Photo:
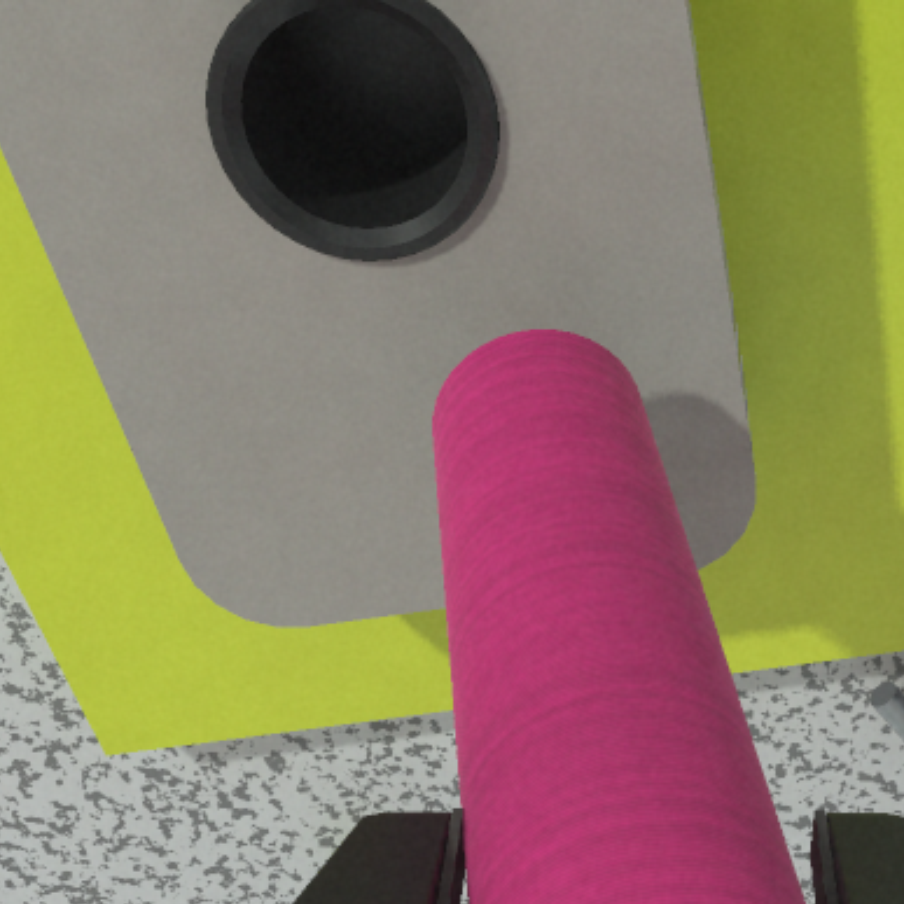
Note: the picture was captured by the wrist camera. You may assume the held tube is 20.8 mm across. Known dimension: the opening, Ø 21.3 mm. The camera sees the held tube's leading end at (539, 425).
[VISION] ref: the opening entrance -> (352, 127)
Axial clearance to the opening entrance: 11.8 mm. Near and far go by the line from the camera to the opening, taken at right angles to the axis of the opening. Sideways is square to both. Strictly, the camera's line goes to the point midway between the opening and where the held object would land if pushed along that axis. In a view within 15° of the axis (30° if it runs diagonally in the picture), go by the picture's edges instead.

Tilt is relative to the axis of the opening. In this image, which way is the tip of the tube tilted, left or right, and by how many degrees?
Left, 9 degrees

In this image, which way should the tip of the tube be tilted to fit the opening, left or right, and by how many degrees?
Right, 9 degrees

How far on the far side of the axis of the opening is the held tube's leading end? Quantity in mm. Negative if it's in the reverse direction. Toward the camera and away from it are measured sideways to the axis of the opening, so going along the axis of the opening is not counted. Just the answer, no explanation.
18.5

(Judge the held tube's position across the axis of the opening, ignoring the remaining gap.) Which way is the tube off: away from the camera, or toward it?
away

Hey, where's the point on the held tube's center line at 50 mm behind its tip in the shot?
(608, 771)

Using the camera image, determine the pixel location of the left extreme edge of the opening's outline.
(239, 89)

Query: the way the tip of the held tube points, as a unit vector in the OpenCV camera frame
[-0.19, -0.56, 0.80]

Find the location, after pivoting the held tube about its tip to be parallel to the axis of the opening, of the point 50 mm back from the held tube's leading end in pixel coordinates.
(492, 778)

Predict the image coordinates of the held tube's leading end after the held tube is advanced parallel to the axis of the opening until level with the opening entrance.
(546, 370)

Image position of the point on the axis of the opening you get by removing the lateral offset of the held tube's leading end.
(329, 170)
